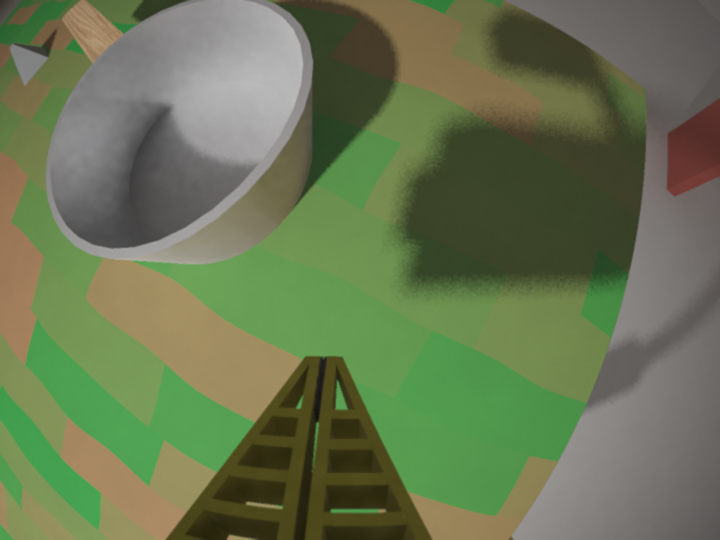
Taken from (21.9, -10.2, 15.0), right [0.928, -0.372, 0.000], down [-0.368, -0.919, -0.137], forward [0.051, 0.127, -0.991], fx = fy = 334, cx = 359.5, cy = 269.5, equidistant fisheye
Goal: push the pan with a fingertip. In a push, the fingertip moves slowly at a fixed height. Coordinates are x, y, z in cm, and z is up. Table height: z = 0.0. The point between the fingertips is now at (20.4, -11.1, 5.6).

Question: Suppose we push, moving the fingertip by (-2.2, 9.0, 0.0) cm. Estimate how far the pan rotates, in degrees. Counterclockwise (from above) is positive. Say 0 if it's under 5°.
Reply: 0

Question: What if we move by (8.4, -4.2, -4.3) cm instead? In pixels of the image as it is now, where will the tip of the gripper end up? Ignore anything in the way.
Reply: (544, 357)

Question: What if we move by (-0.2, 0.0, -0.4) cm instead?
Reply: (320, 363)
